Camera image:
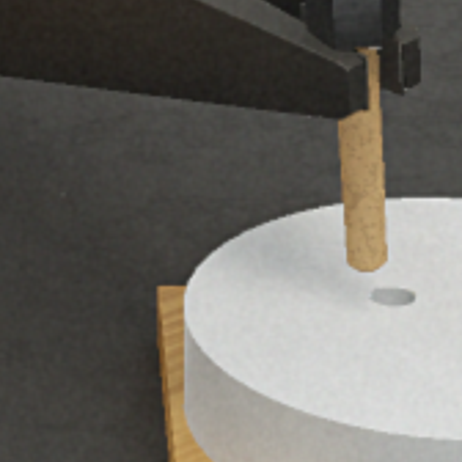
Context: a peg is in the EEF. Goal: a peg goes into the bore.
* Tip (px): (367, 265)
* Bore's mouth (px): (392, 295)
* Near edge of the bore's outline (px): (392, 305)
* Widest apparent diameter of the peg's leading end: 28 px
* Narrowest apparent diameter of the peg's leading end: 14 px
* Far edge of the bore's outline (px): (393, 285)
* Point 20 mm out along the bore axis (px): (398, 182)
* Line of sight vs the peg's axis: 60°
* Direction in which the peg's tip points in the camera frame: [0.07, 0.87, 0.48]
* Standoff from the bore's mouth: 6.9 mm
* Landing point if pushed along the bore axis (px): (365, 304)
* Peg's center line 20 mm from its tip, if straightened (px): (372, 149)
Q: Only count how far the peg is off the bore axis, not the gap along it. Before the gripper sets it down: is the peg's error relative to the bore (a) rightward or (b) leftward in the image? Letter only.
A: b
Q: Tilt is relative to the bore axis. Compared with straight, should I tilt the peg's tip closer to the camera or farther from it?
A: Closer to the camera.
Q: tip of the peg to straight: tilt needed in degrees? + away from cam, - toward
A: -5°
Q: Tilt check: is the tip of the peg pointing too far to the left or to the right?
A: right
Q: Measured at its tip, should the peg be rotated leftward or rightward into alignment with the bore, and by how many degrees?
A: Leftward, 5°
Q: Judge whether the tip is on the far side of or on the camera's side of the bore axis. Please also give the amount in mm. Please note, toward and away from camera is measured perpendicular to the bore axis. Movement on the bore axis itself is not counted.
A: 3.6 mm to the camera's side
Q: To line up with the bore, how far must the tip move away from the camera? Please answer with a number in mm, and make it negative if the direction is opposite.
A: 3.6
